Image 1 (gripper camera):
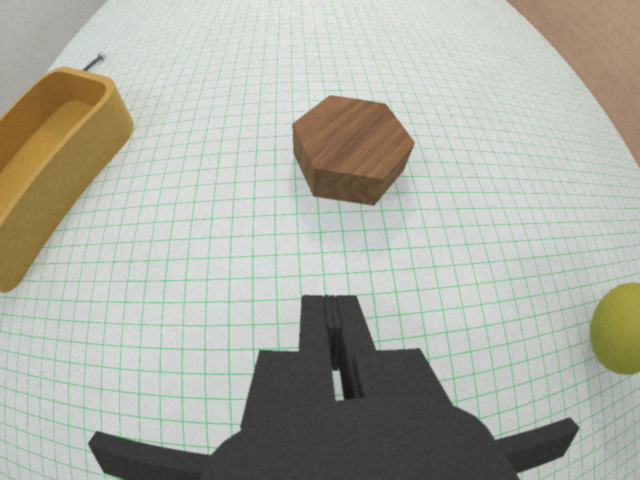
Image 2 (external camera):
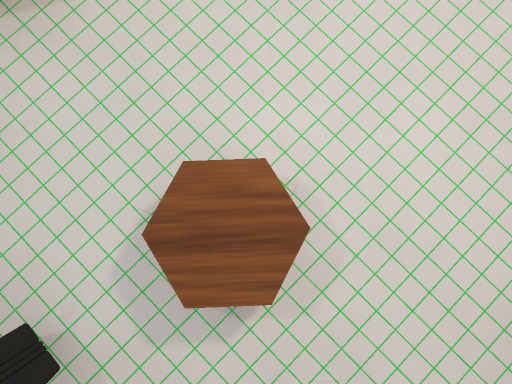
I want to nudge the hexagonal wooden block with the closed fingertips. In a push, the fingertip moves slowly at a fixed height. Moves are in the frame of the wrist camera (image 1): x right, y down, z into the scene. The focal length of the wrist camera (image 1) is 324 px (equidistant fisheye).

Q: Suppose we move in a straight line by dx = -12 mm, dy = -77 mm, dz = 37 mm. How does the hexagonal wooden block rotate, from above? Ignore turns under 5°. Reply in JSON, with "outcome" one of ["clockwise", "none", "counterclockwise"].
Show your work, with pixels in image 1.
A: The push goes from (328, 314) to (306, 166).
In image 1, it goes mostly up.
The center of mass is at (351, 147).
The push's line passes left of the center of mass.
Pushing up, left of the center of mass, turns it clockwise.
Answer: {"outcome": "clockwise"}
